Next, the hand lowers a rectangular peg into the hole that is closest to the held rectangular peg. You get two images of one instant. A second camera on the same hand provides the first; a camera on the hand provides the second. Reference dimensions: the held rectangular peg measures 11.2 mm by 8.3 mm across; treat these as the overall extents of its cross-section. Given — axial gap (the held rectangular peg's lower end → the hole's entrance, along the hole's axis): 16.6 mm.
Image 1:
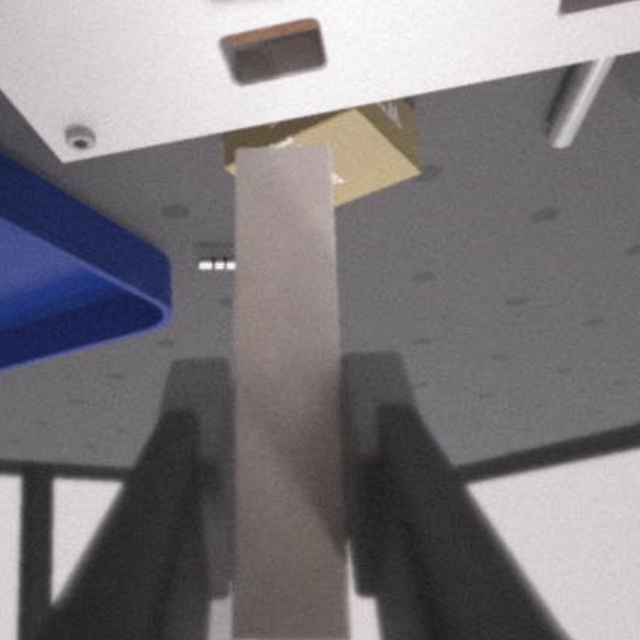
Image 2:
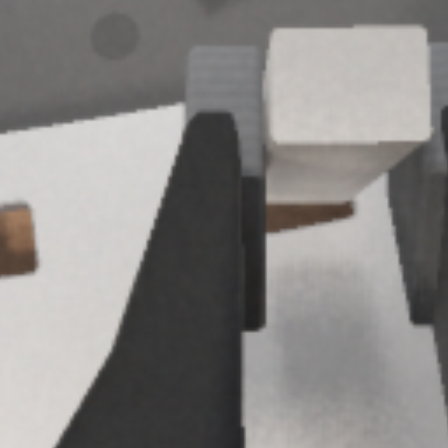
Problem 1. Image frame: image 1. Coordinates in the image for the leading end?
(283, 168)

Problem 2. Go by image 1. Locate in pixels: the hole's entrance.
(273, 53)

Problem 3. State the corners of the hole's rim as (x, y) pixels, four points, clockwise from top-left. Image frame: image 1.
(217, 39), (316, 17), (326, 67), (236, 86)

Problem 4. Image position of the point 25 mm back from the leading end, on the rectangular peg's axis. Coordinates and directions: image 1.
(286, 357)

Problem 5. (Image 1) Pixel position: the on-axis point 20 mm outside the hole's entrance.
(283, 193)

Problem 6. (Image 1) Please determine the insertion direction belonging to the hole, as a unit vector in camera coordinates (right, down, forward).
[-0.04, -0.96, 0.27]

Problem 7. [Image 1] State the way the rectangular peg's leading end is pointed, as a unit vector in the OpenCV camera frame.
[0.01, -0.94, 0.35]

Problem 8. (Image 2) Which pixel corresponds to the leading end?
(302, 166)

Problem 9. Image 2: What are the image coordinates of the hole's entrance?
(302, 190)

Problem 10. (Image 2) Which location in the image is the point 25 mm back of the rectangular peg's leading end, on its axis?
(318, 139)

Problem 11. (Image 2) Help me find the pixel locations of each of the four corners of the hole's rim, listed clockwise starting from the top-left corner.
(248, 164), (342, 145), (357, 215), (261, 234)

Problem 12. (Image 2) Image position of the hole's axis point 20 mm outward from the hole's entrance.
(304, 160)

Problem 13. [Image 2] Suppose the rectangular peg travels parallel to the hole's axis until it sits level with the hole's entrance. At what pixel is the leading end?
(301, 191)

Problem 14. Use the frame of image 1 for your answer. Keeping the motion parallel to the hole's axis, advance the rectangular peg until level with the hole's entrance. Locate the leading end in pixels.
(275, 53)

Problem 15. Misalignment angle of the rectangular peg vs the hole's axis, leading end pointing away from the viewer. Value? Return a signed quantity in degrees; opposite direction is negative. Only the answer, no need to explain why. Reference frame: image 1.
5

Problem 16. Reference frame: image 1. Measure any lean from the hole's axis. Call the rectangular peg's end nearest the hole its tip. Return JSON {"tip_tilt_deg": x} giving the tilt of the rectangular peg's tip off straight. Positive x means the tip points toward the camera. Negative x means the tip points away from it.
{"tip_tilt_deg": -5}

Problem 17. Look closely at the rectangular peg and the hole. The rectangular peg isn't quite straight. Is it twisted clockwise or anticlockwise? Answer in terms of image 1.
clockwise

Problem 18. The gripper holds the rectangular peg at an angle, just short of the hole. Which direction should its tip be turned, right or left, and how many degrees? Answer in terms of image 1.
Left, 3 degrees
